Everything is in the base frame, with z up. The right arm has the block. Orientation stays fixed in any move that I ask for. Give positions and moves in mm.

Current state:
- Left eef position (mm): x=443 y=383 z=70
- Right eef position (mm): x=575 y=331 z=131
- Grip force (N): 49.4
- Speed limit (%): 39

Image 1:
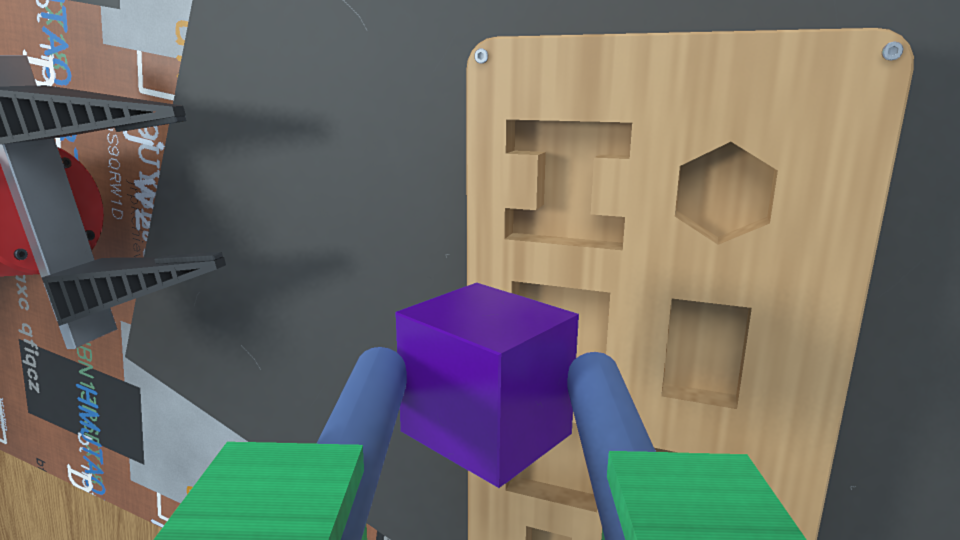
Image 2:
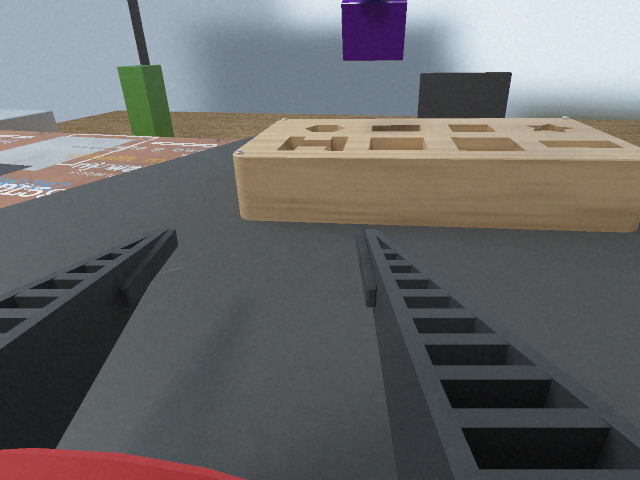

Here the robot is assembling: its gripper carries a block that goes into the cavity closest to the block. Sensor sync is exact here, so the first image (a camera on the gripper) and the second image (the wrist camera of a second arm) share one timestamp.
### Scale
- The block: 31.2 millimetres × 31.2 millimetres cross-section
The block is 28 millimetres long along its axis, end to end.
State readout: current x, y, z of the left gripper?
x=443 y=383 z=70
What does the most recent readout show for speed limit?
39%
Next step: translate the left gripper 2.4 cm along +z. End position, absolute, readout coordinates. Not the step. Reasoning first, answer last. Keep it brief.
Now at x=443 y=383 z=70
Move by x=0 y=0 z=24
x: 443 + 0 = 443
y: 383 + 0 = 383
z: 70 + 24 = 94
=> x=443 y=383 z=94
